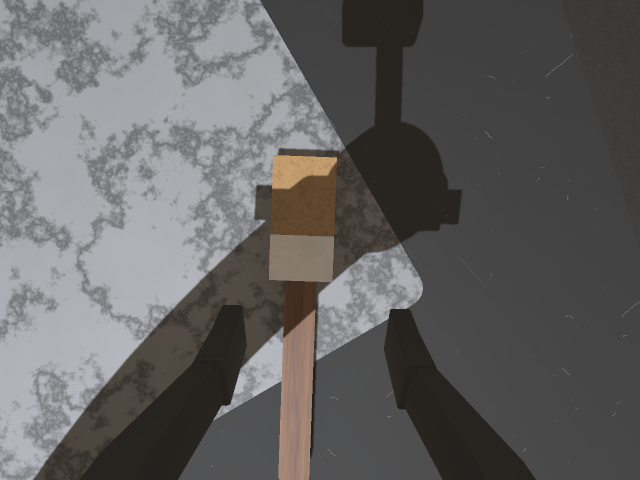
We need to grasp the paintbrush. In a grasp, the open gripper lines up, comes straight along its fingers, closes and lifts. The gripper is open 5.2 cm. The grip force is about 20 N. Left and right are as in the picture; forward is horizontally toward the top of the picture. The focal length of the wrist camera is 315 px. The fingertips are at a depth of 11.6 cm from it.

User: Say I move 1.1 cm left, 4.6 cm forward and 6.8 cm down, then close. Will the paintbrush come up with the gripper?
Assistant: Yes.

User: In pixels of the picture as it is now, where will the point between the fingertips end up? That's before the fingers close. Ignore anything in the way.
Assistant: (298, 214)

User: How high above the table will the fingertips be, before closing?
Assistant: 0.9 cm

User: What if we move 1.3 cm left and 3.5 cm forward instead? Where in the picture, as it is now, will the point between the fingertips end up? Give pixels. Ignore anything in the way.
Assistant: (281, 233)

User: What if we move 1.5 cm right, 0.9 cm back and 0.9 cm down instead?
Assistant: (354, 344)

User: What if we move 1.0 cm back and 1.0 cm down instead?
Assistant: (316, 344)

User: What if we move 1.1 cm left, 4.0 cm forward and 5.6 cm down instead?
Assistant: (296, 222)

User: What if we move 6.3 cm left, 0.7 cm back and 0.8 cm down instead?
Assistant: (155, 340)

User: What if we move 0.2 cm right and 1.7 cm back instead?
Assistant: (322, 375)

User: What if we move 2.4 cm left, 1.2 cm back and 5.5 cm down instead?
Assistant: (272, 318)
